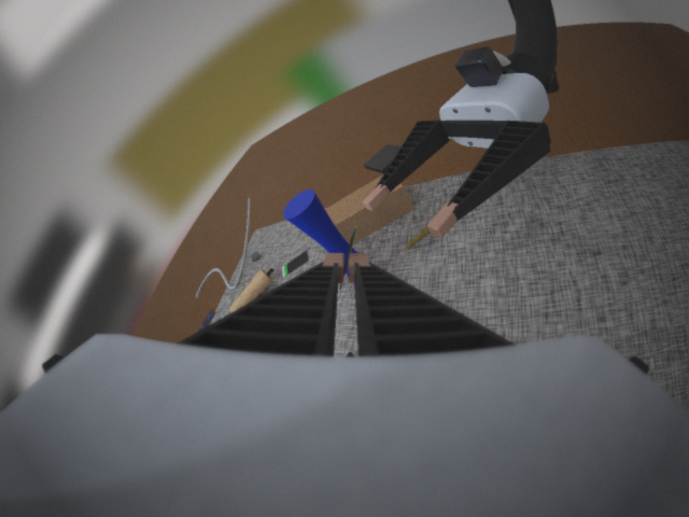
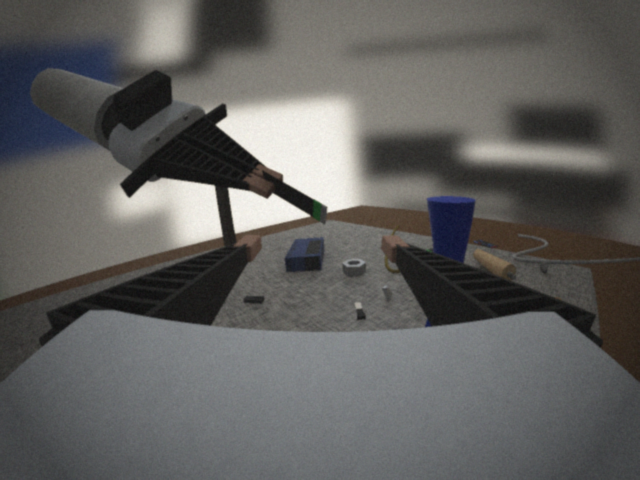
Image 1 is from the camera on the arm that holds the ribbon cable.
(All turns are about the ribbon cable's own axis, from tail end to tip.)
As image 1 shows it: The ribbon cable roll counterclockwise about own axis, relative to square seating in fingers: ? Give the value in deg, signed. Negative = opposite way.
-12

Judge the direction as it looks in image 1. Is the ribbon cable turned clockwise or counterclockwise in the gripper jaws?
Clockwise

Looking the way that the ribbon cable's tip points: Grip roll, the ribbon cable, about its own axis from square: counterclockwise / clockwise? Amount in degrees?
Clockwise, 12°

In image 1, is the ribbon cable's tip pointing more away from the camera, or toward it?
Away
